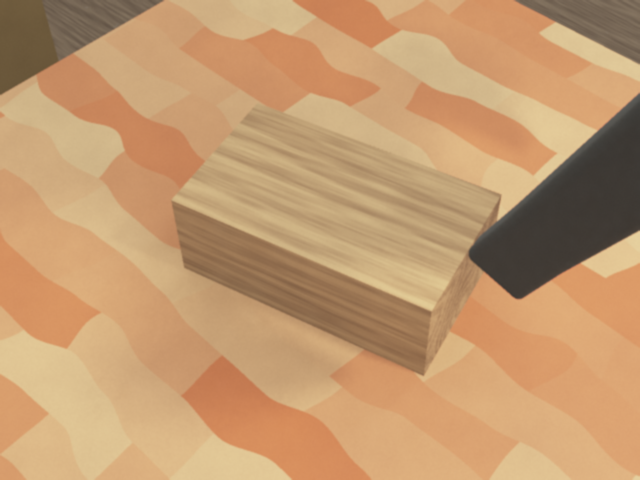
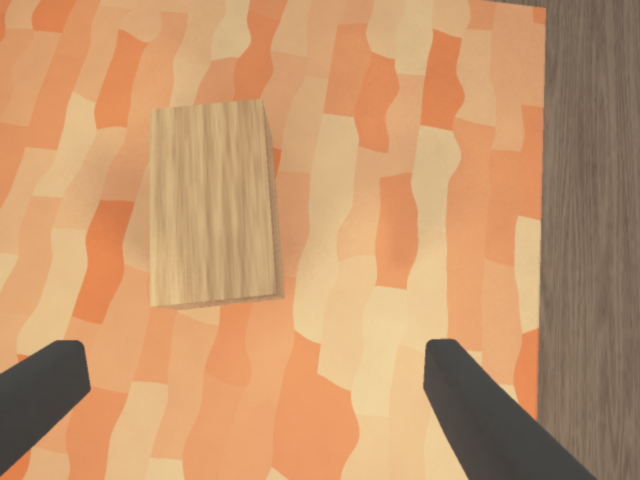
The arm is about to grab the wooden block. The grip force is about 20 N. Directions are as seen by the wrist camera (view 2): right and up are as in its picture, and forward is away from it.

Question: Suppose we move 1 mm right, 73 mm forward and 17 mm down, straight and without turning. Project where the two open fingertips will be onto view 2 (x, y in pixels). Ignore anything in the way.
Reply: [182, 349] and [383, 349]

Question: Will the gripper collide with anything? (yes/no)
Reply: yes
